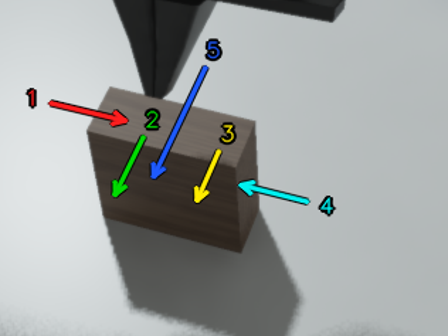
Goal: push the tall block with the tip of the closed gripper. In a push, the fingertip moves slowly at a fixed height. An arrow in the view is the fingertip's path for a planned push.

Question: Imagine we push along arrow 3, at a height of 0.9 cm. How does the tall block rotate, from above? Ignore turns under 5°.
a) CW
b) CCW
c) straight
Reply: a
